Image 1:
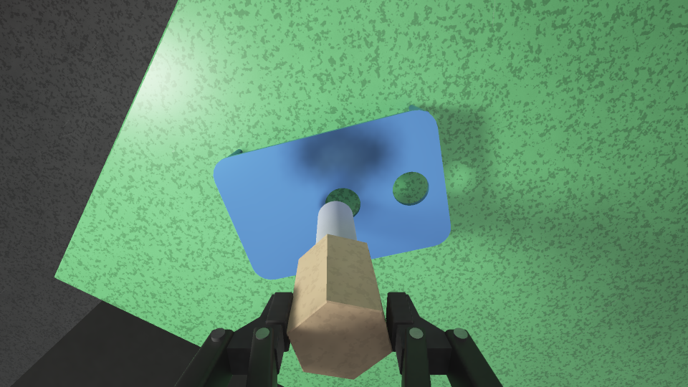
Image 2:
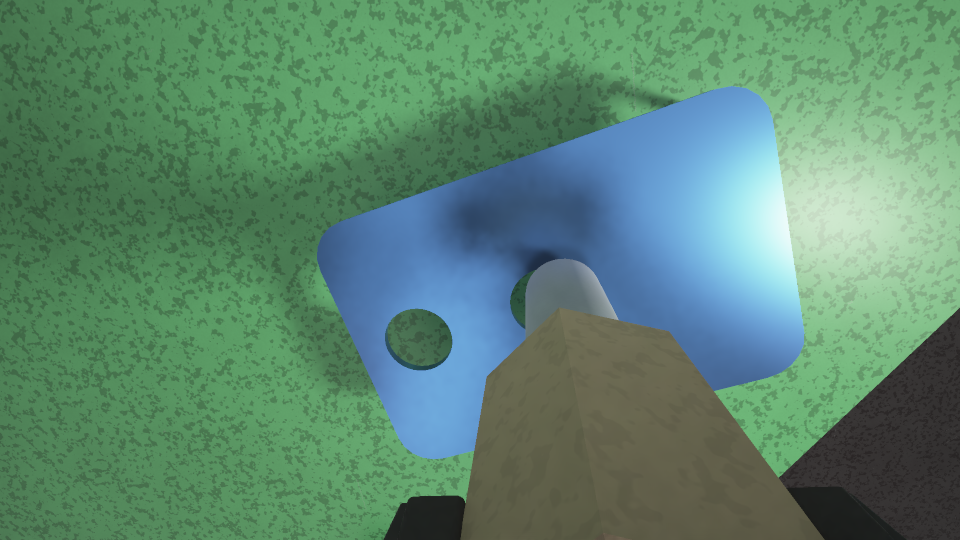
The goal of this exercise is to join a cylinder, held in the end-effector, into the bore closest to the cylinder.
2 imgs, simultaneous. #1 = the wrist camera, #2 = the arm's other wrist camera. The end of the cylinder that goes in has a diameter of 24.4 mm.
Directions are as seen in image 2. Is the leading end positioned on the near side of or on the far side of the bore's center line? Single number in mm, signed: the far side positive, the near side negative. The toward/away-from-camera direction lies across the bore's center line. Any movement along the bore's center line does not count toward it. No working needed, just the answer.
-4.5
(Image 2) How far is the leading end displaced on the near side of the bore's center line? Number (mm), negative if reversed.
+4.5
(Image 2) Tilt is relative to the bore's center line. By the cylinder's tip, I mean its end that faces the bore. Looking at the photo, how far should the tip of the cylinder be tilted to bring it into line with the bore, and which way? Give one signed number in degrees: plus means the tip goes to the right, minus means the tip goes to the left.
-3°
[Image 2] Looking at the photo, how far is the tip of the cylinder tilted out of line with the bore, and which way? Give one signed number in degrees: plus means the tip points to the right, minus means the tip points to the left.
3°
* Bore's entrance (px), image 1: (342, 204)
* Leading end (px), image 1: (335, 217)
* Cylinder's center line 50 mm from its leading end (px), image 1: (337, 258)
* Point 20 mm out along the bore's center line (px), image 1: (342, 217)
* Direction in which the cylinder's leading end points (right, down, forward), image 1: [-0.05, -0.37, 0.93]
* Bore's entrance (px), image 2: (545, 302)
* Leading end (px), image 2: (562, 294)
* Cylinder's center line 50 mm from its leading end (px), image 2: (582, 376)
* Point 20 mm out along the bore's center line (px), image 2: (552, 326)
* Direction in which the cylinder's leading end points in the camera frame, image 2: [0.10, -0.30, 0.95]
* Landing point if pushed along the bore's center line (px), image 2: (559, 286)
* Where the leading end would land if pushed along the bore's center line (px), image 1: (335, 212)
